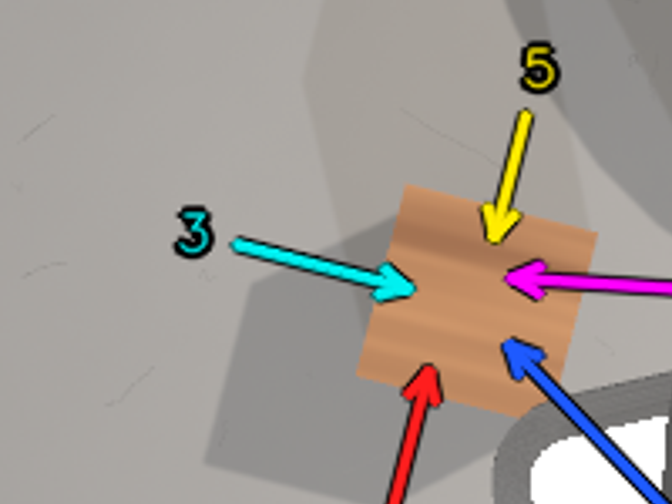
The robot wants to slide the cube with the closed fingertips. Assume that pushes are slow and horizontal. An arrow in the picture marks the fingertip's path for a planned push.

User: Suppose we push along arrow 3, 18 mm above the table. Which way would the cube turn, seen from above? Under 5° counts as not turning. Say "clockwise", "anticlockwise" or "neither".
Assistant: neither

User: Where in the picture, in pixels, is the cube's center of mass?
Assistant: (480, 308)

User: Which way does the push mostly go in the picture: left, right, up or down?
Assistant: right

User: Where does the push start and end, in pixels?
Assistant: From (237, 244) to (407, 288)
